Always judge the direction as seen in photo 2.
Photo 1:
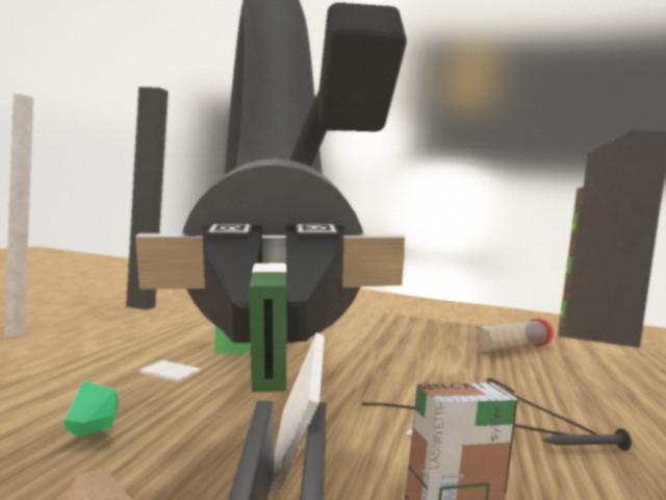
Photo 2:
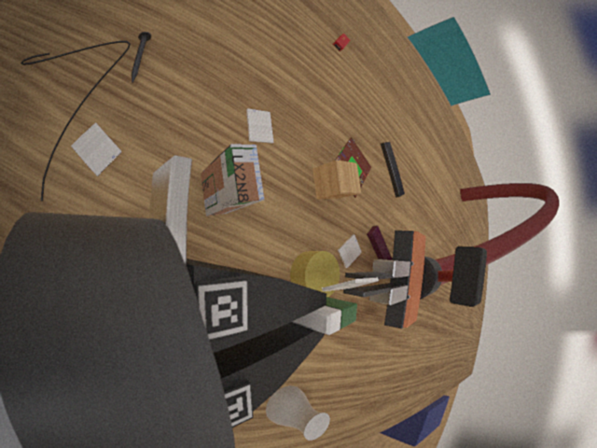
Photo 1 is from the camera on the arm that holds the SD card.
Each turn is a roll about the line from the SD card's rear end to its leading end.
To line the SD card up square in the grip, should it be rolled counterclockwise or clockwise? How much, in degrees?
20.9 deg clockwise
